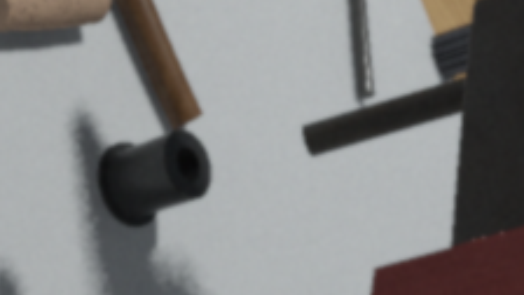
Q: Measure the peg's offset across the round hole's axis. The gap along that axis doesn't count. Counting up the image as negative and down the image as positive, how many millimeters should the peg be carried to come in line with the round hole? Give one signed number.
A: -3.3 mm
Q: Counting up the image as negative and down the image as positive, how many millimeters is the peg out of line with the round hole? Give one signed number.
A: +3.3 mm
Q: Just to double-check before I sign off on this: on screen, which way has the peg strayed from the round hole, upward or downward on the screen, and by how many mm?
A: Downward, 3.3 mm
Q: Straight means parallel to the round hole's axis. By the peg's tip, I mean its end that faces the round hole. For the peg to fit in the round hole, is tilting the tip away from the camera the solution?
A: Yes
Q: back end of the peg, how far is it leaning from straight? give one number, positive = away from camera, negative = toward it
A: +16°
